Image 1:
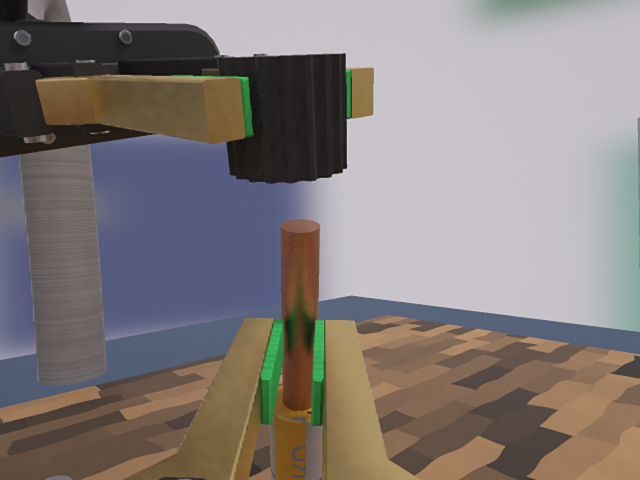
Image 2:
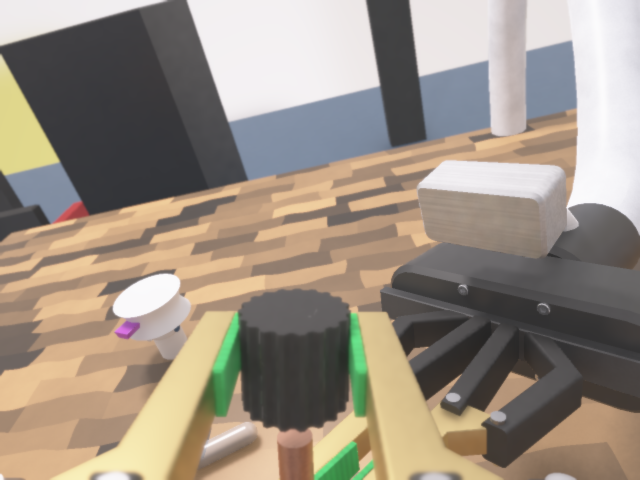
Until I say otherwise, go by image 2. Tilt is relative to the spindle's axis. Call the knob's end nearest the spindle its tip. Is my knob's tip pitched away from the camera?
Yes.

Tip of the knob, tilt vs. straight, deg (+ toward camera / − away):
-2.3°

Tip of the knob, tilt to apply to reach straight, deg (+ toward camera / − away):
2.3°

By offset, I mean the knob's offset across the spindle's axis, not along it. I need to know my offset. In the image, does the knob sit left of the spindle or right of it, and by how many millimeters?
Right of it, 0.7 mm

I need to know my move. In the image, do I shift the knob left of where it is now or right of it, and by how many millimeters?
Left of it, 0.7 mm

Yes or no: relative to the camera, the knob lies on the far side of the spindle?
No

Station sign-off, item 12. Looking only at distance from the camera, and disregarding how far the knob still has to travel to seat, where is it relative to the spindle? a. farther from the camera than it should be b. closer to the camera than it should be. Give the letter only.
b

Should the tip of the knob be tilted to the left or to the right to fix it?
The tip should be tilted to the right.
